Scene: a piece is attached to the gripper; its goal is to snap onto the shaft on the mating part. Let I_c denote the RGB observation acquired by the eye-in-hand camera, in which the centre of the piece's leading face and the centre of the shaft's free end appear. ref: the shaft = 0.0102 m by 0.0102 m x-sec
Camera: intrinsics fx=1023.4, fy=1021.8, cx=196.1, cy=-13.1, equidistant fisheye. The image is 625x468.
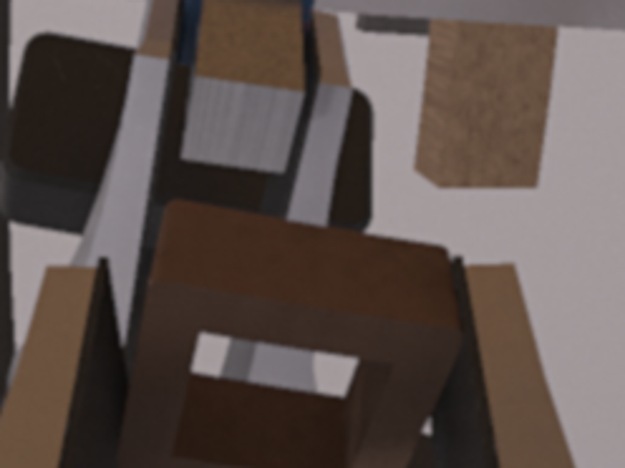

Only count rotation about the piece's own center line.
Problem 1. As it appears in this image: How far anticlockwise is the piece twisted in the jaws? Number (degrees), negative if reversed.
-12
